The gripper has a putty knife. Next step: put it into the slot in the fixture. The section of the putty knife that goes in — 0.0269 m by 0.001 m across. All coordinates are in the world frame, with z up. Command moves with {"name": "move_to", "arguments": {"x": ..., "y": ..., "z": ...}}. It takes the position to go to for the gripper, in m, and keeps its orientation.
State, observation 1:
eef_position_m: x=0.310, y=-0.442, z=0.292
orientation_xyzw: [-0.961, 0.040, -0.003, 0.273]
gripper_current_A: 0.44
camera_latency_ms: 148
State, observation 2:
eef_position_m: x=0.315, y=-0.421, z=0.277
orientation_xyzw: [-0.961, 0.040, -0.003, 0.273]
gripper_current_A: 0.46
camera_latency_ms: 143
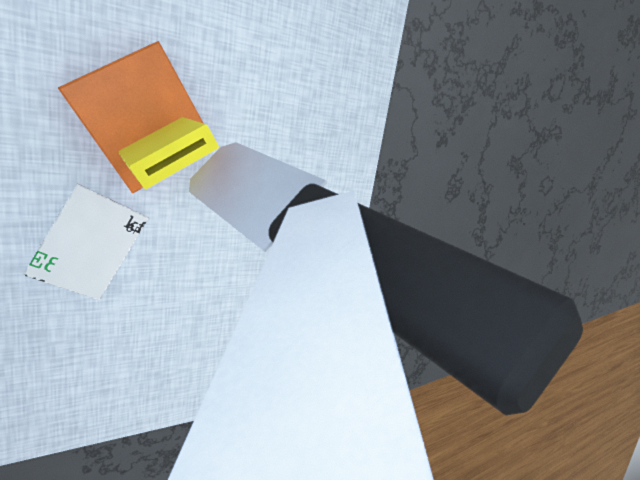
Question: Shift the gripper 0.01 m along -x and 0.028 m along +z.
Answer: {"name": "move_to", "arguments": {"x": 0.305, "y": -0.421, "z": 0.305}}
